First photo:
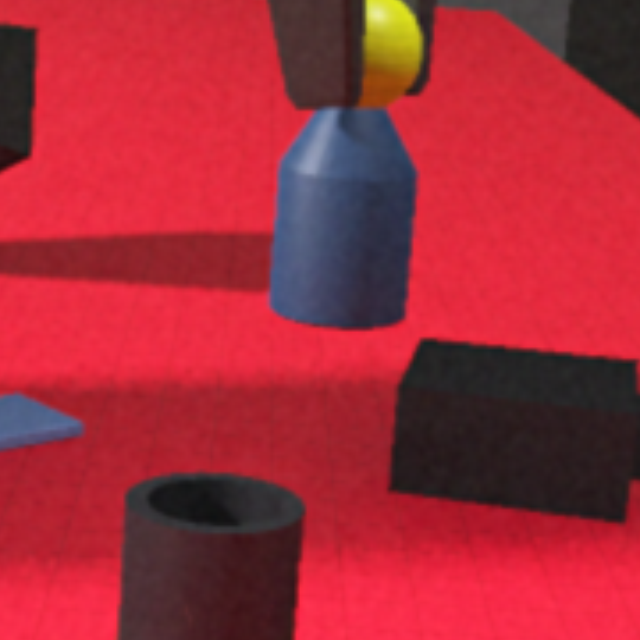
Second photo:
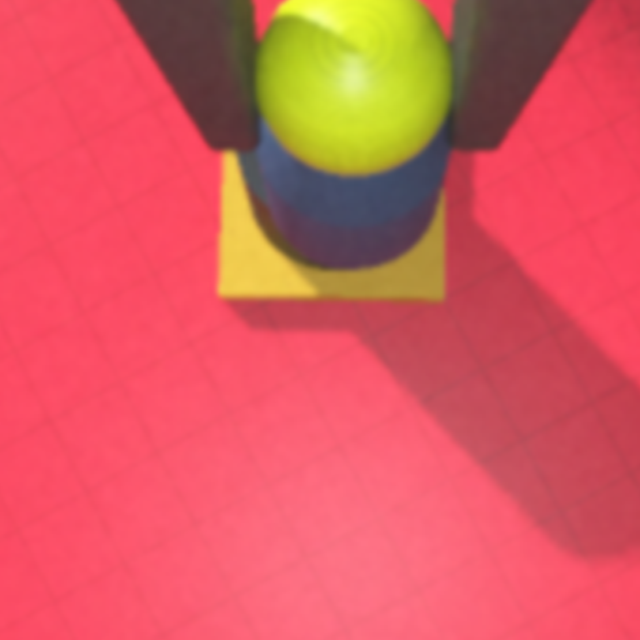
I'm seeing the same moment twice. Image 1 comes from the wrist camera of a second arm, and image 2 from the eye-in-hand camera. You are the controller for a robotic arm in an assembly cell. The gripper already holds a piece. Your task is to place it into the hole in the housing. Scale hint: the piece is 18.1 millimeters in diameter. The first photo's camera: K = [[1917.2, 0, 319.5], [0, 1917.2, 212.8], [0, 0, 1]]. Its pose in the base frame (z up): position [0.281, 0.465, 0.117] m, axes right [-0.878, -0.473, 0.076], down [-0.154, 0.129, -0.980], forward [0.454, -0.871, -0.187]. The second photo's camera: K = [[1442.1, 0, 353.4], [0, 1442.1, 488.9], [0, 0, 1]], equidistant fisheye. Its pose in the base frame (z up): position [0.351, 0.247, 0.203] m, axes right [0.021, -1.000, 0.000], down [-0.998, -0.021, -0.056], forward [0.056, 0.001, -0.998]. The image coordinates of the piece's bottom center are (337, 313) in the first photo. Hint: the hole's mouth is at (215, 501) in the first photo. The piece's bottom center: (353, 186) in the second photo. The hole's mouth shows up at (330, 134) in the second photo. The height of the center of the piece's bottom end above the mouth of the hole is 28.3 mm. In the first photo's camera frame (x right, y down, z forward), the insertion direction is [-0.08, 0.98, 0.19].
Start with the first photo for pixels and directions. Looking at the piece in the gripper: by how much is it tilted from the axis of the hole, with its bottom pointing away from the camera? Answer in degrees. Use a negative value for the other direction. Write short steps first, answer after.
If it were straight, the piece would be seen about 76° from end-on
It's seen about 76° from end-on
Its upper end leans 76 - 76 = 0°
So: 0

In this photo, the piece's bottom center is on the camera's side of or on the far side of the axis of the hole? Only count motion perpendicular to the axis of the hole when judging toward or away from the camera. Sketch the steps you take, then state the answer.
The first photo: bottom at (337, 313), hole at (215, 501)
The second photo: bottom at (353, 186), hole at (330, 134)
Let g be the gap along the axis, d the offset away from the first photo's camera, and s the offset to the right in the first photo
s ≈ 14.3 mm
In the first photo it looks 25.2 mm out along the axis: 0.94 g + 0.33 d - 0.01 s = 25.2
In the second photo it looks 2.1 mm across the axis (right is positive): 0.91 d + 0.41 s = 2.1
Solving: g = 28.4 mm, d = -4.1 mm
So: camera's side

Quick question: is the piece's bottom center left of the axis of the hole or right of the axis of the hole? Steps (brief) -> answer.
Bottom at (337, 313), hole at (215, 501)
Gap along the axis ≈ 28.3 mm
Pushed straight in, it lands at (320, 519)
Its miss has a component of 106.6 px right
Scale that way ≈ 7.45 px/mm
Offset = 106.6 / 7.45 = 14.3 mm
So: right
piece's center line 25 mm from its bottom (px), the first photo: (352, 124)
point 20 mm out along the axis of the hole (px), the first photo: (225, 358)
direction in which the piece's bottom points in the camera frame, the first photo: [-0.08, 0.98, 0.19]
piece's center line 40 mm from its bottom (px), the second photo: (353, 52)
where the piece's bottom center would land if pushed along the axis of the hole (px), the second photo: (353, 247)

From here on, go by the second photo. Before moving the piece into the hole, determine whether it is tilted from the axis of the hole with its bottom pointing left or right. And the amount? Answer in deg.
0 degrees

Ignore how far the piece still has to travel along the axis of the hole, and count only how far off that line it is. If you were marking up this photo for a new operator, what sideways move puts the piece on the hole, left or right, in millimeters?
Left, 2.4 mm

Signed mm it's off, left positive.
-2.4 mm
